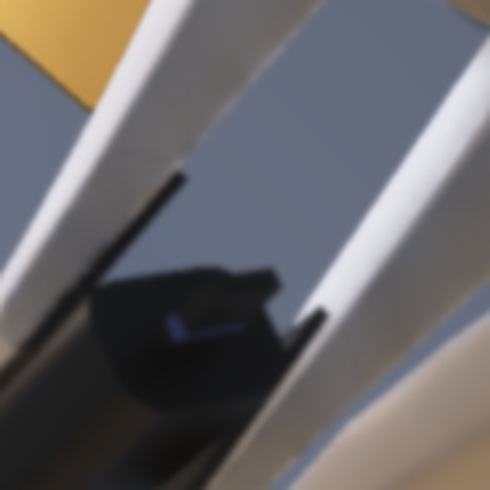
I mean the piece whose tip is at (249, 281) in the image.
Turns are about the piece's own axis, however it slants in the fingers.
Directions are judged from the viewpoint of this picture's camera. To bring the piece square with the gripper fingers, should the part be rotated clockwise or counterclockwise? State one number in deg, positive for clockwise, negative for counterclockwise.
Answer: -30
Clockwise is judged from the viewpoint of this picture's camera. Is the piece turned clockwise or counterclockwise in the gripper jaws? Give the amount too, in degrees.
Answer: 30 degrees clockwise
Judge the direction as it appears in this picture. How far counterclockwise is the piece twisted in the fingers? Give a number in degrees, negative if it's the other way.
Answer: -30
